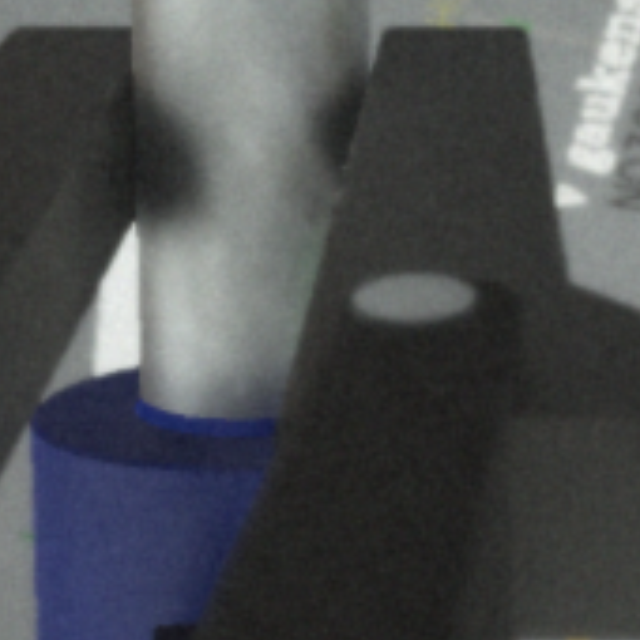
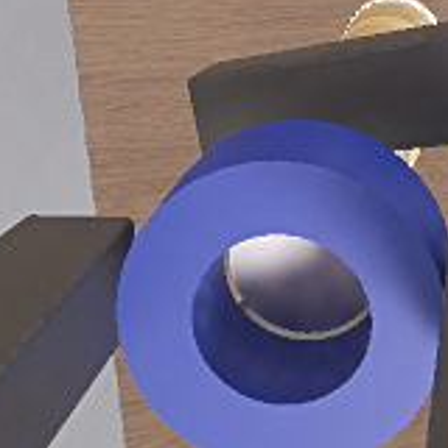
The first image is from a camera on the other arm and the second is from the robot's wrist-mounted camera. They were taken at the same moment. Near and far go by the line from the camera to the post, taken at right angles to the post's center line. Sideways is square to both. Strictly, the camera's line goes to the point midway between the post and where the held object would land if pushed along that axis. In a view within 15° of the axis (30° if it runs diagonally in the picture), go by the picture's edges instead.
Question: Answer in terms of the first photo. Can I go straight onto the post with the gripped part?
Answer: Yes. It's lined up and straight, so guide it straight on.
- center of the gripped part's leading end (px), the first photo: (258, 403)
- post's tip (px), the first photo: (258, 388)
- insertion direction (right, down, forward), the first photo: [0.00, -0.99, -0.12]
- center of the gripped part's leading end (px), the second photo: (305, 264)
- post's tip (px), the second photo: (306, 261)
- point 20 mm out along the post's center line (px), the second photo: (276, 335)
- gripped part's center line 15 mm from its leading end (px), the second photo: (283, 318)
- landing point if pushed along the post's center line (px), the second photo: (306, 261)
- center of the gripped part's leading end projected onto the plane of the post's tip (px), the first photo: (257, 388)
